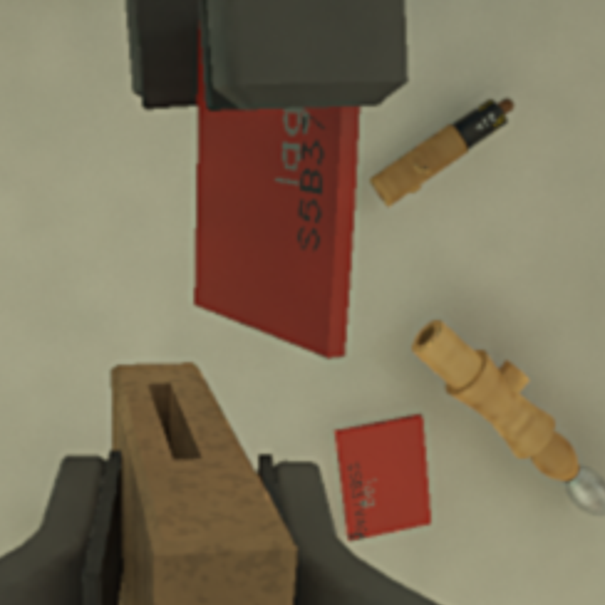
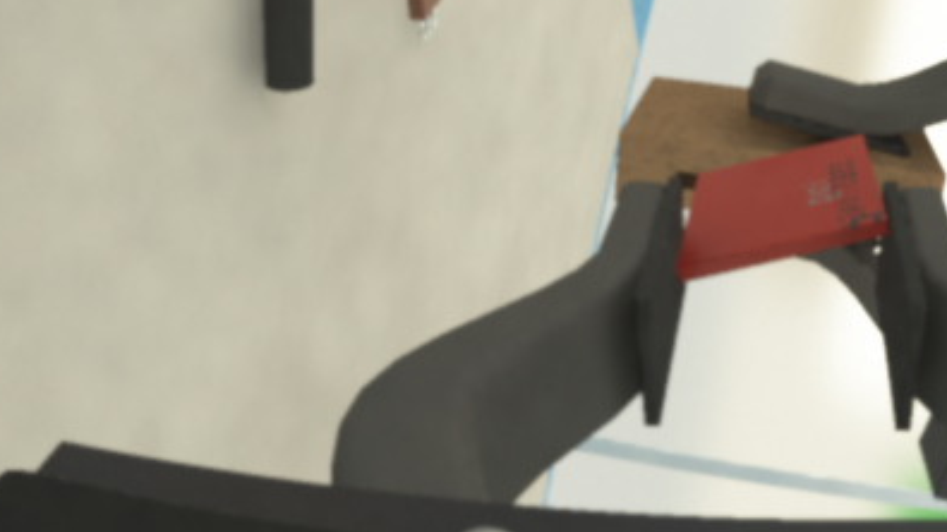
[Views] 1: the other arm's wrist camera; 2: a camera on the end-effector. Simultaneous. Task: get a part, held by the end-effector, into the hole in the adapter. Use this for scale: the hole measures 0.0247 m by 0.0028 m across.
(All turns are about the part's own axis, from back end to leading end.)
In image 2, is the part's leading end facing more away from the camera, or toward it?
away
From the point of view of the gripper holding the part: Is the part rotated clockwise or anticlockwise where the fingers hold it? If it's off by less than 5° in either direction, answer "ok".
anticlockwise
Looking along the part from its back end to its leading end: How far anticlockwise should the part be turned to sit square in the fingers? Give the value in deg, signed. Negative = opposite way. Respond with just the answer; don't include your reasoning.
-15
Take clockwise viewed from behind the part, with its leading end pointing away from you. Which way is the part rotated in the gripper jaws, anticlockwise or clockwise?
anticlockwise
